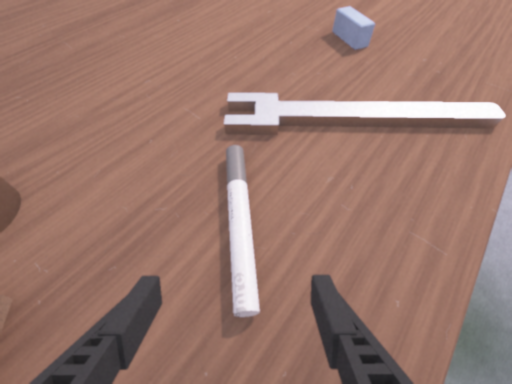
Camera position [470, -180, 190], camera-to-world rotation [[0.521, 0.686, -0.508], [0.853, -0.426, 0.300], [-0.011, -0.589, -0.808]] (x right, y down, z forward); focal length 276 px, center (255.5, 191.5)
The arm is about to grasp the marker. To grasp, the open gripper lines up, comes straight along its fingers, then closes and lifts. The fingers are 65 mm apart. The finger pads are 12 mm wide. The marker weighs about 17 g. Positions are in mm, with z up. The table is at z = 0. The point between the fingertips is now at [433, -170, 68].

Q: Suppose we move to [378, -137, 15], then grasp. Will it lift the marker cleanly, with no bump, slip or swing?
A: Yes

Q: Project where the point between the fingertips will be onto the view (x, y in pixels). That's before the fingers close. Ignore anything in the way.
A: [242, 222]

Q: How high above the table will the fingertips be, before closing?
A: 15 mm
